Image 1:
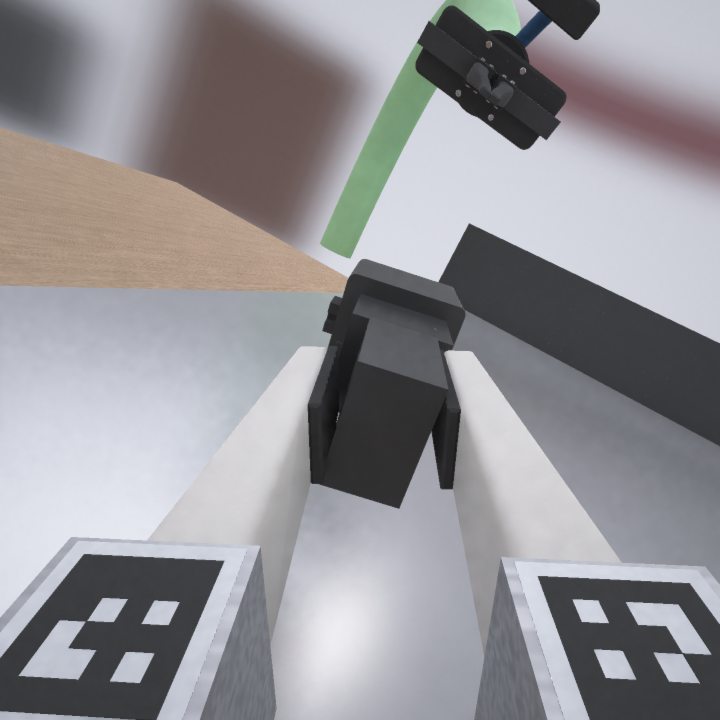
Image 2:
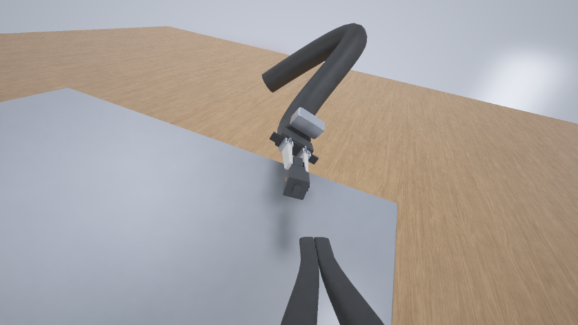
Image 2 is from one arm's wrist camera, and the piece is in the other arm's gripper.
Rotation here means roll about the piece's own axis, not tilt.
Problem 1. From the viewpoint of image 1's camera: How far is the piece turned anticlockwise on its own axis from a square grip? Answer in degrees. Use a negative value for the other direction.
-16
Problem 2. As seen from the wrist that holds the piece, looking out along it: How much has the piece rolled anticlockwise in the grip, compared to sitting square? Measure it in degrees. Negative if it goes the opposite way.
-16
